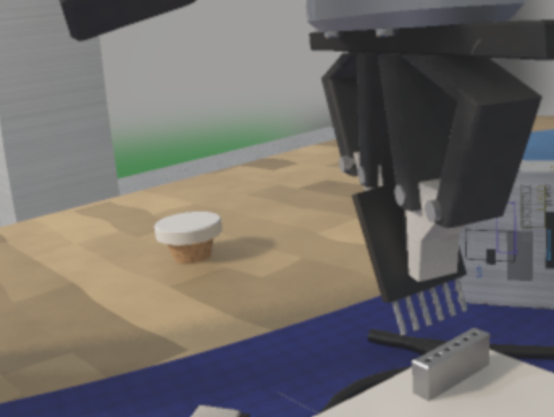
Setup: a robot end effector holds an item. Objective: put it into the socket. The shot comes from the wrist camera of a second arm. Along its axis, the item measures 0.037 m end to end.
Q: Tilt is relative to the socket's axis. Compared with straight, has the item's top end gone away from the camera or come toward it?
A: Away
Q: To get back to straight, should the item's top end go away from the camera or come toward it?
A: Toward
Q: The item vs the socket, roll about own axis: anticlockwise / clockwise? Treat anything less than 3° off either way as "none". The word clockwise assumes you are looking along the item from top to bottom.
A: Clockwise
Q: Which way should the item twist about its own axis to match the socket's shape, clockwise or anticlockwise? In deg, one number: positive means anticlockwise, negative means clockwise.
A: 19
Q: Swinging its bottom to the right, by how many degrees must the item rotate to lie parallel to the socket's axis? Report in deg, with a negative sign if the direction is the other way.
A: -14
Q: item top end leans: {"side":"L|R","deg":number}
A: {"side":"L","deg":14}
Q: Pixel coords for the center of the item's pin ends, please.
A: (435, 322)
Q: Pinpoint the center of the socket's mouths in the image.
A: (452, 346)
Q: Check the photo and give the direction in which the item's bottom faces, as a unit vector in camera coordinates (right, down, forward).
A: [0.28, 0.95, -0.14]
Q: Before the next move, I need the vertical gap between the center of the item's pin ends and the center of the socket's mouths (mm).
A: 7 mm
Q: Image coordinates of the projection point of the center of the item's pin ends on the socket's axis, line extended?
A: (451, 321)
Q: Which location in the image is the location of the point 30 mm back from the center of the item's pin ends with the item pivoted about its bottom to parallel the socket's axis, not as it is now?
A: (431, 207)
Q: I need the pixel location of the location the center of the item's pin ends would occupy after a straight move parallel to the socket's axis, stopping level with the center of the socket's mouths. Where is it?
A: (435, 346)
